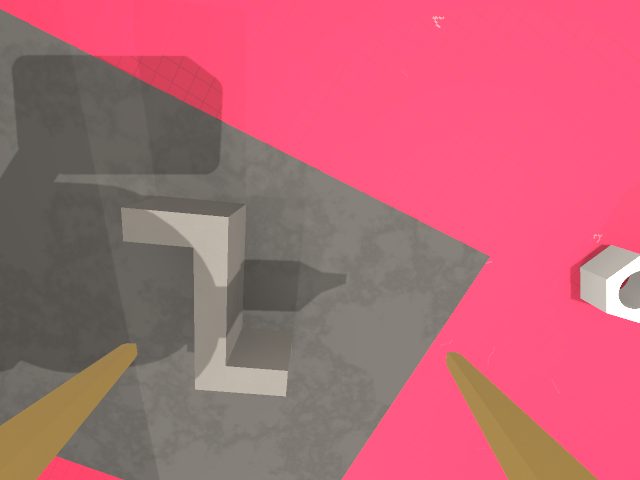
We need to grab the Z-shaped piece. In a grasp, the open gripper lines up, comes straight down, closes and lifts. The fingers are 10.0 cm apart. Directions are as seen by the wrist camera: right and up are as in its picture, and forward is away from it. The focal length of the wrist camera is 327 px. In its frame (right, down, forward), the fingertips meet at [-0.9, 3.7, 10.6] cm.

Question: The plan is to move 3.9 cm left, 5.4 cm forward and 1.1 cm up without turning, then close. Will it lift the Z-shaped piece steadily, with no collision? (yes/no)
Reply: yes
